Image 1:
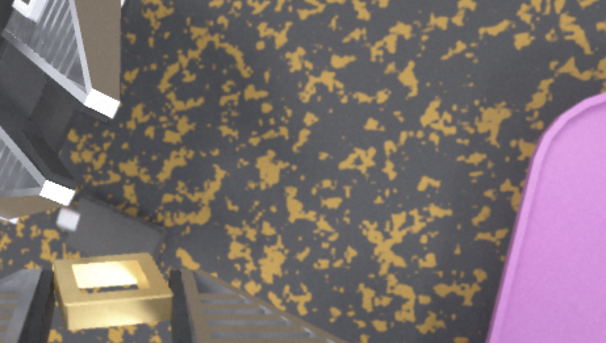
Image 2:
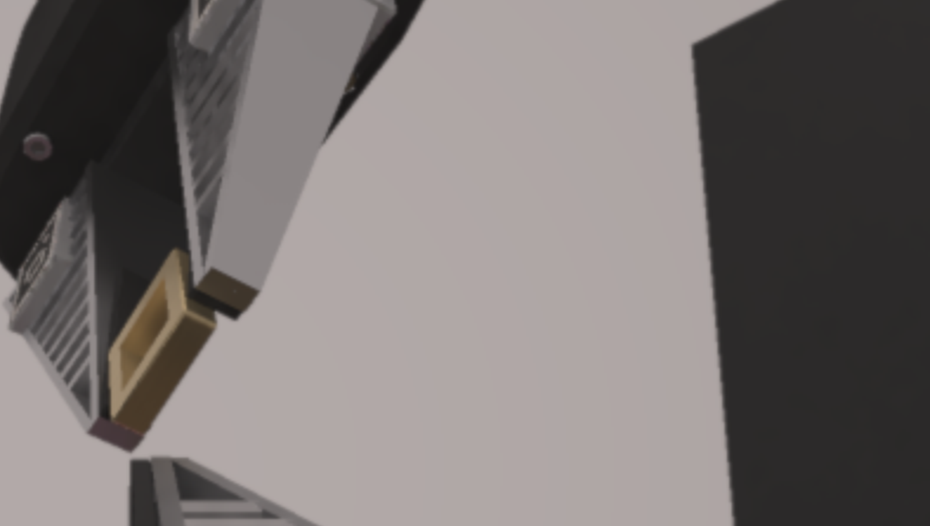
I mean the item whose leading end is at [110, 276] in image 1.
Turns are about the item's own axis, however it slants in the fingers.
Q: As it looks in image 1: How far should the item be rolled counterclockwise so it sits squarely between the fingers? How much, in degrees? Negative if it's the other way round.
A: -11
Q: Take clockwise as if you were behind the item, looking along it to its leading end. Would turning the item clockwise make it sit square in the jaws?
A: no
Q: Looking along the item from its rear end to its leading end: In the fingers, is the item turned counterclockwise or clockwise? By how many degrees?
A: 11° clockwise
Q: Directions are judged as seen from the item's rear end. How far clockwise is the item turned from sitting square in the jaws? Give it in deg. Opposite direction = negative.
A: 11
